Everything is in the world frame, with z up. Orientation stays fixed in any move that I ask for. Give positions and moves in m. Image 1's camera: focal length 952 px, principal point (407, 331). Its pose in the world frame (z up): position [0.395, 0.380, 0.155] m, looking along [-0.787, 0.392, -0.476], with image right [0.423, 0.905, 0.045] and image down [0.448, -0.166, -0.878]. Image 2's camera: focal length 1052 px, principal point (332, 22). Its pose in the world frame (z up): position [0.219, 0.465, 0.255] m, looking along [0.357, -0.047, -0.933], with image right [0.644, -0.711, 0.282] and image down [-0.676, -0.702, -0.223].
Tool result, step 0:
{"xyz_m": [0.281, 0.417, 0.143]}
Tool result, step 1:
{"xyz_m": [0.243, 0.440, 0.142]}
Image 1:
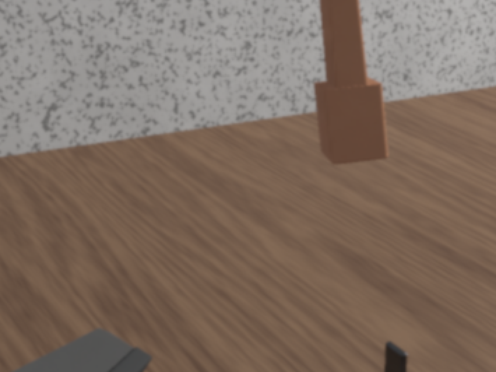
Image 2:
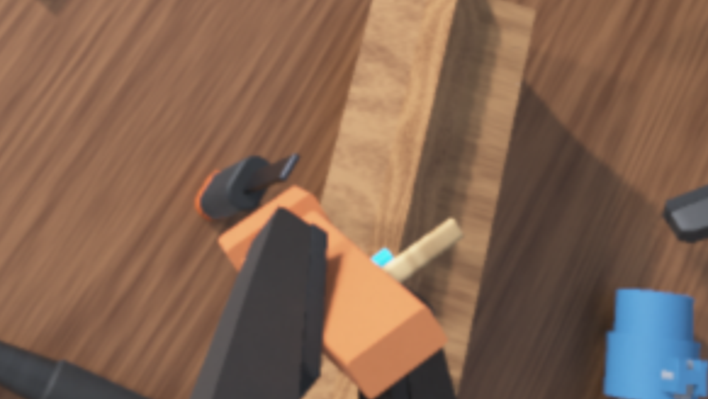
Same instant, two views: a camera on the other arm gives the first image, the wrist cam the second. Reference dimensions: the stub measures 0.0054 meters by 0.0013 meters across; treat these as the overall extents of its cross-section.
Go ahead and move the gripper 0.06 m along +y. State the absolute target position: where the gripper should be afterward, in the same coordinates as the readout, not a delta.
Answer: [0.243, 0.500, 0.142]
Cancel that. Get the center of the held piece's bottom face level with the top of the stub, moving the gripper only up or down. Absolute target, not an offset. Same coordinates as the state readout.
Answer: [0.243, 0.440, 0.112]
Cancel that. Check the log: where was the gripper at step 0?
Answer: [0.281, 0.417, 0.143]
